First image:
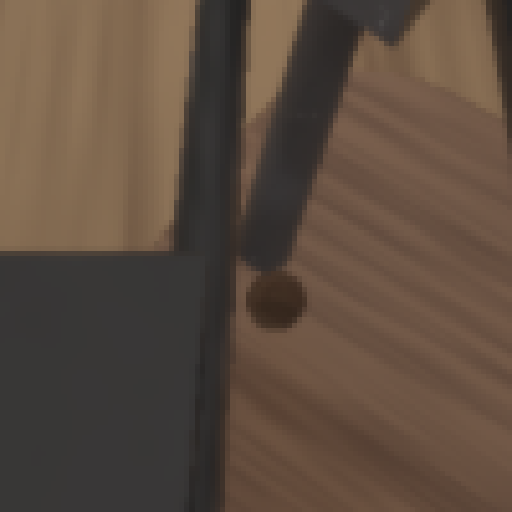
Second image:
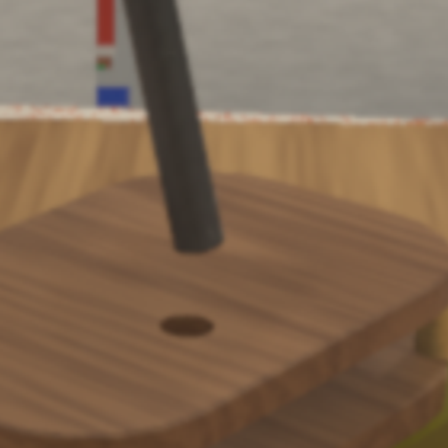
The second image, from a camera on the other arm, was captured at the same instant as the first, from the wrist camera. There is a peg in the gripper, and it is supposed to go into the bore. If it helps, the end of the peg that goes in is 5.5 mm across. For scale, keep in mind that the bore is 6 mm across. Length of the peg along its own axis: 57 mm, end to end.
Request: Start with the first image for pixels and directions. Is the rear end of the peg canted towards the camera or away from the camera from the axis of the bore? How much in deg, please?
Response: 1° towards
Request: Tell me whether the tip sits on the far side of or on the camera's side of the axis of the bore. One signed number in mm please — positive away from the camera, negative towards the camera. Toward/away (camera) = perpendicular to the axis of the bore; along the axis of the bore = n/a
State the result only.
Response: -0.7
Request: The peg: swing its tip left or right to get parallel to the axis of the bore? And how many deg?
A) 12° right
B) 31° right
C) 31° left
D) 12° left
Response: A
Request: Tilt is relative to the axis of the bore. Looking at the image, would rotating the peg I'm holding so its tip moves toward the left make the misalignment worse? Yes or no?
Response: Yes
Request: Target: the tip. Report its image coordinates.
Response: [263, 246]
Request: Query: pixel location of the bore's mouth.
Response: [276, 300]
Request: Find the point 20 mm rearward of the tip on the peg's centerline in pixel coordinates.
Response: [306, 105]
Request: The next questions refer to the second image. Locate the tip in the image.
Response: [199, 245]
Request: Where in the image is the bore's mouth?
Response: [186, 325]
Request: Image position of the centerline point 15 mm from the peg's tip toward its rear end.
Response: [172, 114]
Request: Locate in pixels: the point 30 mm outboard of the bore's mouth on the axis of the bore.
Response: [191, 62]
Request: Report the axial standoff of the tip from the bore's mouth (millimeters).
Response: 9.3
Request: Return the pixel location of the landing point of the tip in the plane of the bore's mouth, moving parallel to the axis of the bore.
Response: [197, 323]
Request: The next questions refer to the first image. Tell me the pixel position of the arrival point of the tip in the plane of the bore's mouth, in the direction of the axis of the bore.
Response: [264, 307]
